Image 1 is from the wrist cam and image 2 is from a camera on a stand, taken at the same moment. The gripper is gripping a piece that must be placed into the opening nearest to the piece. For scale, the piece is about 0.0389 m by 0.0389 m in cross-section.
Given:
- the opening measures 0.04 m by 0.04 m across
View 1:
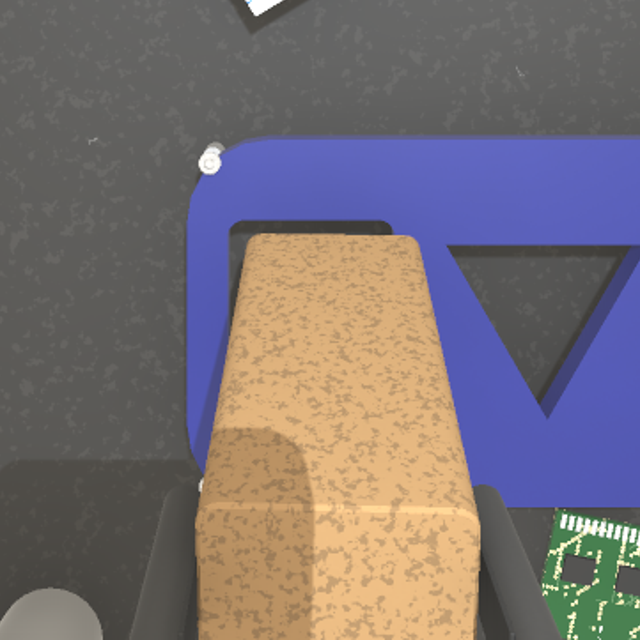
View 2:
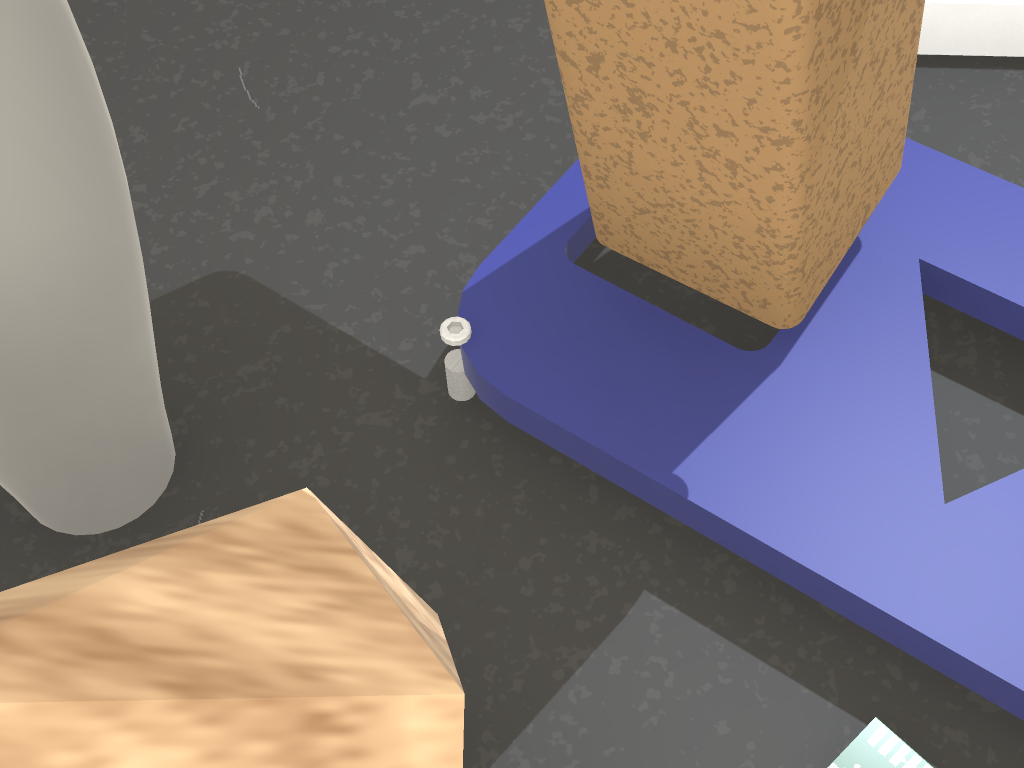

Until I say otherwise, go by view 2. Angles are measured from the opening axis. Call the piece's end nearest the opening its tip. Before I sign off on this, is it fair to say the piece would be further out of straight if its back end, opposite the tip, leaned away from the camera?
No

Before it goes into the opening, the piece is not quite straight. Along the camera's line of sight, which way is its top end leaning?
Toward the camera

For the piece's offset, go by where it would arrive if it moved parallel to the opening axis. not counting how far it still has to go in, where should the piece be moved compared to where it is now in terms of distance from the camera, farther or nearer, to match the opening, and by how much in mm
farther, 0.9 mm

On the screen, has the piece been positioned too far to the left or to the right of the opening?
It has been positioned too far to the right.

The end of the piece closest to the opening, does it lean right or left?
It leans right.
